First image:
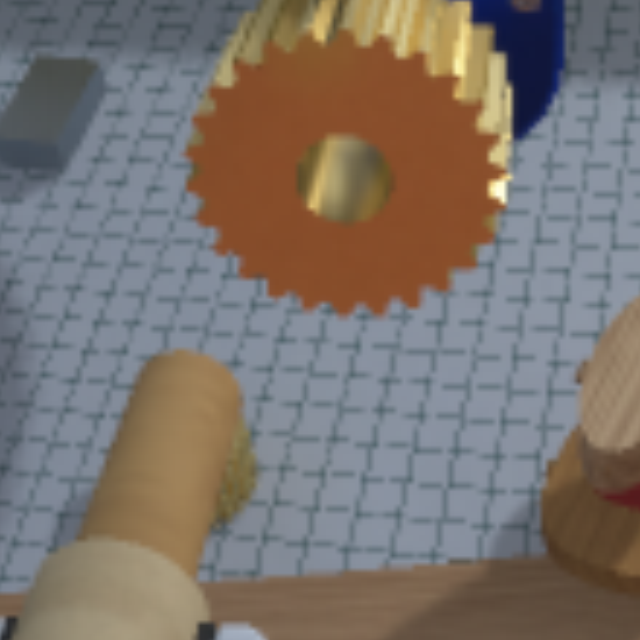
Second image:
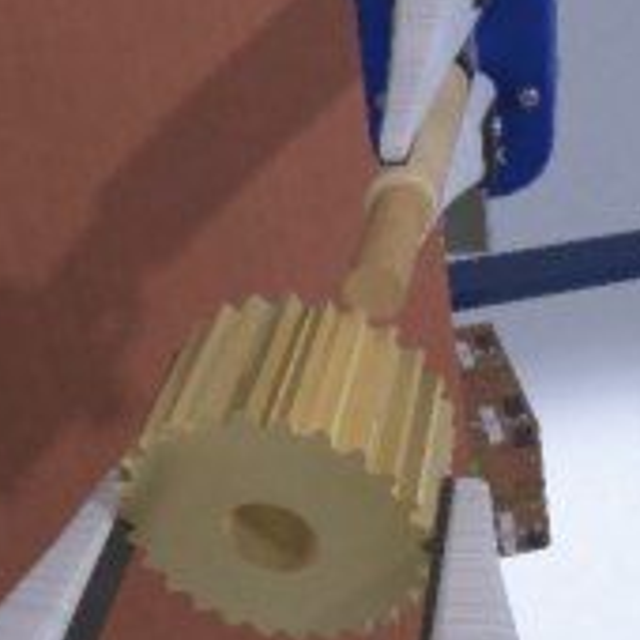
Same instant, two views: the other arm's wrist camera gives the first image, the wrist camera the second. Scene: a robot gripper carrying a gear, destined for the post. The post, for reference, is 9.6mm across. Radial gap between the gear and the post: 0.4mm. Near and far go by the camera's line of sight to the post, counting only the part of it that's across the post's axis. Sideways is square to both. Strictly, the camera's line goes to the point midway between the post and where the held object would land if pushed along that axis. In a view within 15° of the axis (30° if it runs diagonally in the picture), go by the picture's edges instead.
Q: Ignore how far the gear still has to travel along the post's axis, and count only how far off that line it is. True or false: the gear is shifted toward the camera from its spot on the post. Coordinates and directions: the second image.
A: True

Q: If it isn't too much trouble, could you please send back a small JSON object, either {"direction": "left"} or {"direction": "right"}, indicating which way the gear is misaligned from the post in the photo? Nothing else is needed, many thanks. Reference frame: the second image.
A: {"direction": "left"}

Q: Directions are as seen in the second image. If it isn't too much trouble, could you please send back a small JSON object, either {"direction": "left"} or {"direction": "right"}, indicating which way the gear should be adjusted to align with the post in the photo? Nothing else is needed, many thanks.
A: {"direction": "right"}
